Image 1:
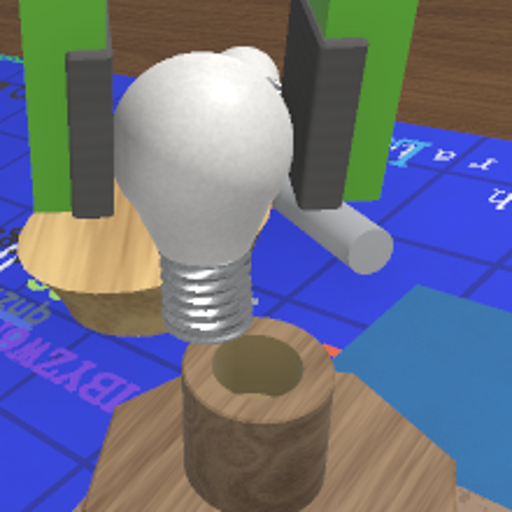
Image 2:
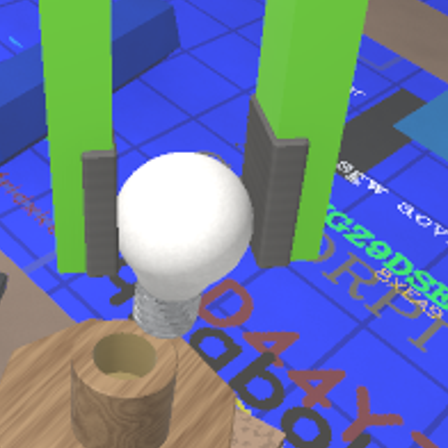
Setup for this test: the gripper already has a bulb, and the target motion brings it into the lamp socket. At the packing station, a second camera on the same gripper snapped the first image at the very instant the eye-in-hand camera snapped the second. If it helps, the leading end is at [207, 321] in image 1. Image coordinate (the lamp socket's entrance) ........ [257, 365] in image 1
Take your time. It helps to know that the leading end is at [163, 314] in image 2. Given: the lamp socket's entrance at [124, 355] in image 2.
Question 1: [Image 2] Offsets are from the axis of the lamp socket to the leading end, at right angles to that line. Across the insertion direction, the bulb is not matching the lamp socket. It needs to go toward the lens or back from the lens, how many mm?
Toward the lens, 3 mm.

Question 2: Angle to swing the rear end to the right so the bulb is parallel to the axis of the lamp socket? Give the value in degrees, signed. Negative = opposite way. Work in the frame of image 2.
-2.4

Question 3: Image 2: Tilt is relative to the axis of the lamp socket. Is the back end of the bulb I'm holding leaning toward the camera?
Yes.

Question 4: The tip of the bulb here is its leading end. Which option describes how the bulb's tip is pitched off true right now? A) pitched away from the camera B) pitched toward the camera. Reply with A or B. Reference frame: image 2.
A
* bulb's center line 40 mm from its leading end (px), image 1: [196, 77]
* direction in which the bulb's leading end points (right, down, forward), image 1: [0.12, 0.89, 0.44]
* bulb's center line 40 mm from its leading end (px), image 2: [189, 183]
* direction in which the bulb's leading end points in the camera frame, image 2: [0.01, 0.63, 0.77]
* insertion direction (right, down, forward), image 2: [0.03, 0.75, 0.66]
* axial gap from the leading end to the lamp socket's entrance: 0.012 m
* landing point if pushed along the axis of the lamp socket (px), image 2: [159, 350]
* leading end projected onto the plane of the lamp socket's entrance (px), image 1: [207, 374]

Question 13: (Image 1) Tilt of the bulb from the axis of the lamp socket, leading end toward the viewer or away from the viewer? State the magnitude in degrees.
toward, 9.4 degrees

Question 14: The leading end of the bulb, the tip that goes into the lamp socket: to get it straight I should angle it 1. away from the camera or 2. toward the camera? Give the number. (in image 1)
1
